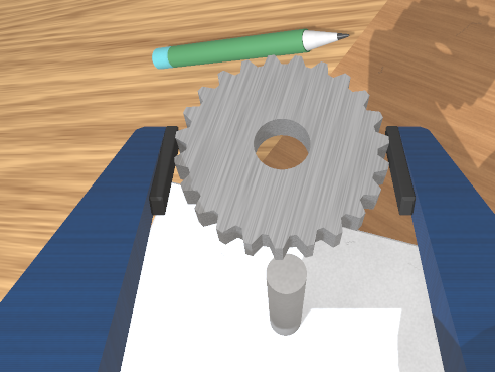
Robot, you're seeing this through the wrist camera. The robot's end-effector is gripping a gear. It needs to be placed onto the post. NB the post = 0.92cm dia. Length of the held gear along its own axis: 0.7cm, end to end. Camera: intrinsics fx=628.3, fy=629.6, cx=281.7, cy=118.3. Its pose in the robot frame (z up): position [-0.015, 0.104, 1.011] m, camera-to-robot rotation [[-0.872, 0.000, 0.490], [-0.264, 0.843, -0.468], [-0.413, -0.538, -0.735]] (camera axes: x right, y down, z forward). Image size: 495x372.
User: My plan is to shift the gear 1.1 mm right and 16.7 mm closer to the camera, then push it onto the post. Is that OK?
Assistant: Yes. It's already straight, so go ahead.

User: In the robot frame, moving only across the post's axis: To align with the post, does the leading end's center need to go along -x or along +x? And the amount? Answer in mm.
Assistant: 4.8 mm -x

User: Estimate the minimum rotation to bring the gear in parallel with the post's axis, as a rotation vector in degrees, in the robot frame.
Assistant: [0, 0, 0]

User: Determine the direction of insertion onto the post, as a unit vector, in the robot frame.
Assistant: [0.43, 0.00, -0.90]

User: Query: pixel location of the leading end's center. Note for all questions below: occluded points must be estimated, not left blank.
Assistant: [282, 159]

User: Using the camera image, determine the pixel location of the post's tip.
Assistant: [286, 273]

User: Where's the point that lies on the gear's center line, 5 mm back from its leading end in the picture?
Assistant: [282, 148]

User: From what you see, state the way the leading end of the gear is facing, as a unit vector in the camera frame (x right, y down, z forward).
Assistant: [0.00, 0.49, 0.87]

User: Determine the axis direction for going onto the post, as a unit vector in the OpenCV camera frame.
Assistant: [0.00, 0.49, 0.87]

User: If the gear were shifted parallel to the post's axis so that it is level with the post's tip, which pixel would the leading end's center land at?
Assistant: [282, 203]

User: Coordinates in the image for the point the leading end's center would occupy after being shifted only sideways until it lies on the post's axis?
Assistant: [287, 238]

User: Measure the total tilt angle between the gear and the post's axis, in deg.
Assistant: 0.0
